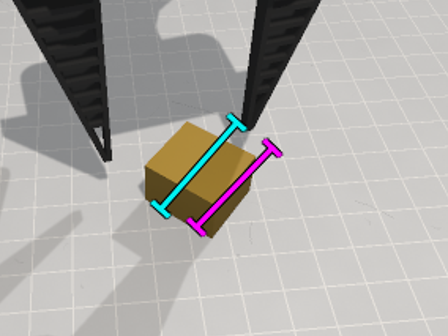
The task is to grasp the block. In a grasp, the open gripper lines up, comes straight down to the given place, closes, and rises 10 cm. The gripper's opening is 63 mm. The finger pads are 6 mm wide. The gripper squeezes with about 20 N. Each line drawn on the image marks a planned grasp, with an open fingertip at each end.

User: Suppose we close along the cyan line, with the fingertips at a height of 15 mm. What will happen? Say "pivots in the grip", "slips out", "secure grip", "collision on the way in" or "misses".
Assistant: secure grip
